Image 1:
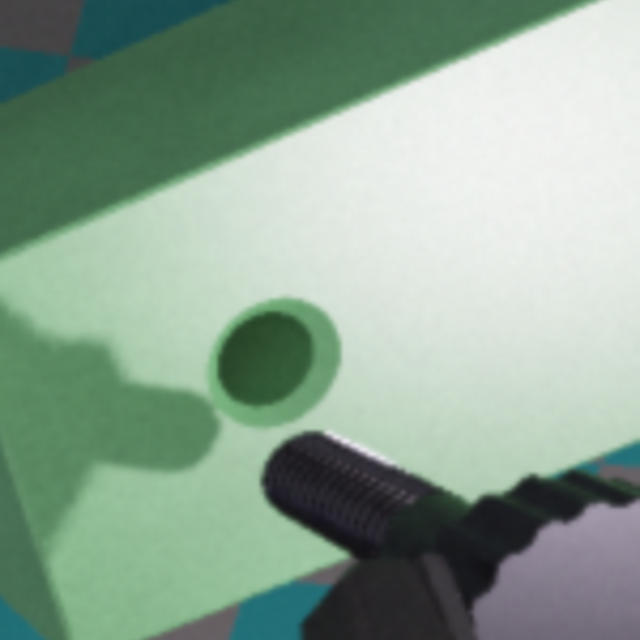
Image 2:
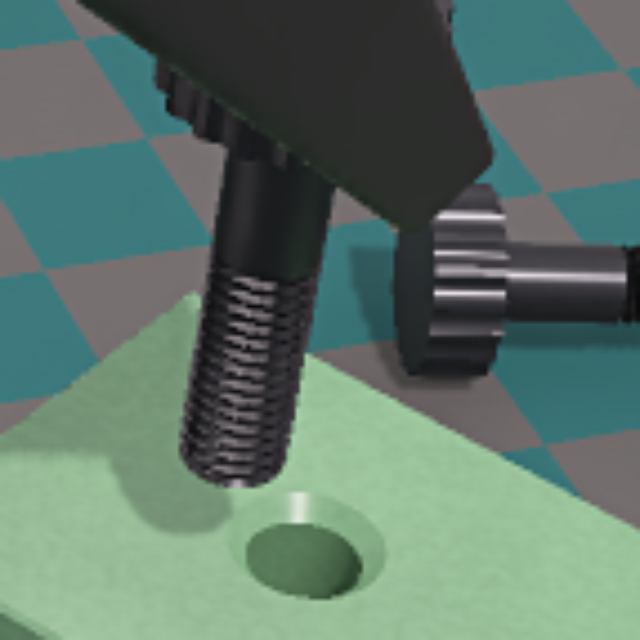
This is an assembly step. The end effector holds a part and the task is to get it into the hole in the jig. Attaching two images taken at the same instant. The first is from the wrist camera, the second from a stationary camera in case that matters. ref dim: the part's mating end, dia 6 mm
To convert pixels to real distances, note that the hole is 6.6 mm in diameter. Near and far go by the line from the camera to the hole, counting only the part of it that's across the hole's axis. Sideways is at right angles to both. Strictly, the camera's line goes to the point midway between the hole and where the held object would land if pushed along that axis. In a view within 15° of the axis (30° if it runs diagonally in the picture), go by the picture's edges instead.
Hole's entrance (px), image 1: [274, 363]
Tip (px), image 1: [304, 473]
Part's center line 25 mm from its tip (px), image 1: [548, 604]
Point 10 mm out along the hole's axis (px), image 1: [353, 399]
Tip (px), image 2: [231, 456]
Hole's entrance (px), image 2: [306, 545]
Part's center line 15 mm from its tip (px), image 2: [270, 234]
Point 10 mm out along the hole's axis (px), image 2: [333, 406]
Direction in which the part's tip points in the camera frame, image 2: [-0.08, 0.76, 0.65]
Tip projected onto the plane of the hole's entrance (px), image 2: [213, 560]
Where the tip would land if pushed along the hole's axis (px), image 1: [248, 442]

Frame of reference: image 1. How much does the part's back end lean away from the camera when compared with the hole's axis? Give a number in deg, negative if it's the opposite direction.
0

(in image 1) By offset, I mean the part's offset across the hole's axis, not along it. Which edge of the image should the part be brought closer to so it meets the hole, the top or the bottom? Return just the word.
top

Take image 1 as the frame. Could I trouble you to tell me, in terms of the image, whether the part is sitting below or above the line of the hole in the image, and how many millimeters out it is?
Below, 5 mm
